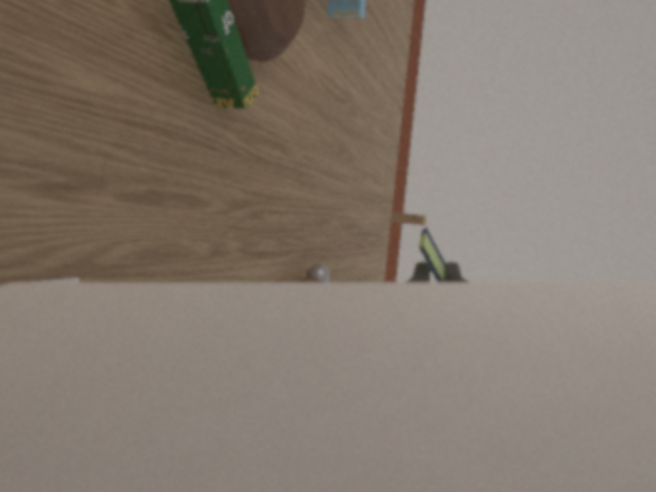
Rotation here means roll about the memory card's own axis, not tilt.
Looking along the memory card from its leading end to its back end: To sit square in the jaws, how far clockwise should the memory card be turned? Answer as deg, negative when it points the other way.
-27
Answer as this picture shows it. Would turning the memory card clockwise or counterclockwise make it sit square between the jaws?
clockwise
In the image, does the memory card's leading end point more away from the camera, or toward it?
away
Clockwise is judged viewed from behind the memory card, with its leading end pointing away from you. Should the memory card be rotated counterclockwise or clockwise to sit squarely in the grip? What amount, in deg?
clockwise, 27°
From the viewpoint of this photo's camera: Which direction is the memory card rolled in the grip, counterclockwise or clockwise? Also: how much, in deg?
counterclockwise, 27°
